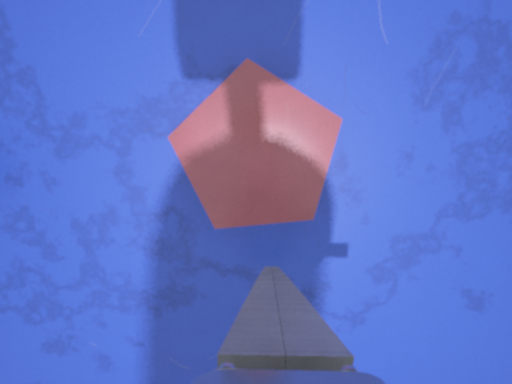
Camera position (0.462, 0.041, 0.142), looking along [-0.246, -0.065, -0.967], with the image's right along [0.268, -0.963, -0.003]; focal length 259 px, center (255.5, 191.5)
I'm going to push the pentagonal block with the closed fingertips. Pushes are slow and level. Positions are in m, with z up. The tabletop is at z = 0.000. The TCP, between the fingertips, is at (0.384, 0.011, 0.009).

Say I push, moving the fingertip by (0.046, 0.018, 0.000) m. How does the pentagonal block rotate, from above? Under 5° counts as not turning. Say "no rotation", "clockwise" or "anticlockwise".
no rotation
